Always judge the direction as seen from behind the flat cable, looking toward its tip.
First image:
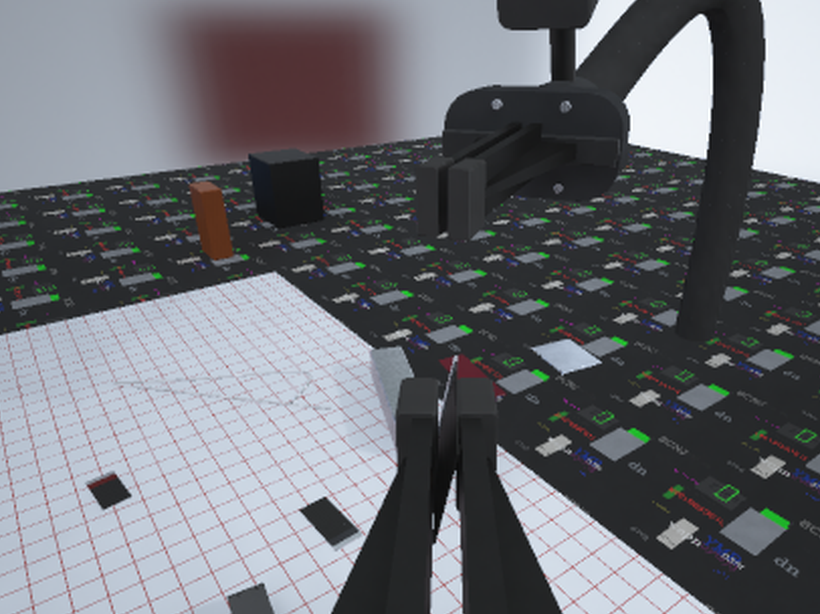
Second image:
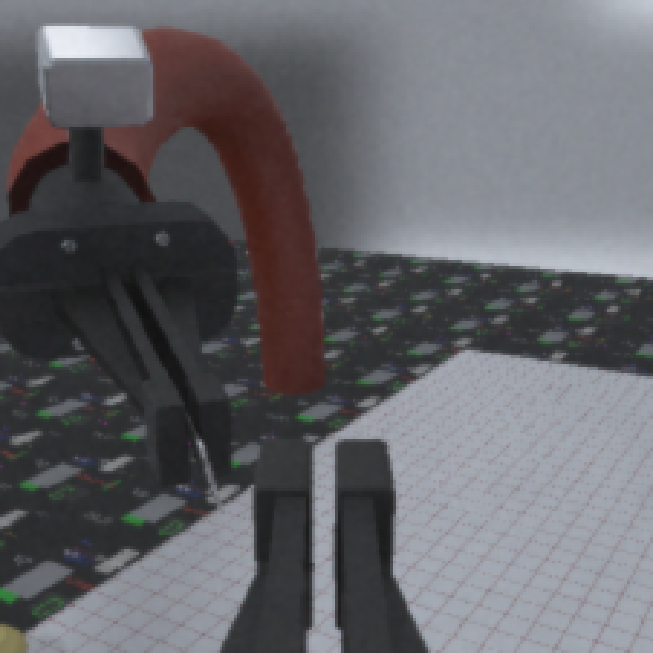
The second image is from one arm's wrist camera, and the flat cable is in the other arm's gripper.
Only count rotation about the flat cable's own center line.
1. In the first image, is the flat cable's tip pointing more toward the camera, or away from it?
Away
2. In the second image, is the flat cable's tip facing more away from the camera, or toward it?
Toward
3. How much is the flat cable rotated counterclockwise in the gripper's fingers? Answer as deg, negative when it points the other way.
-12
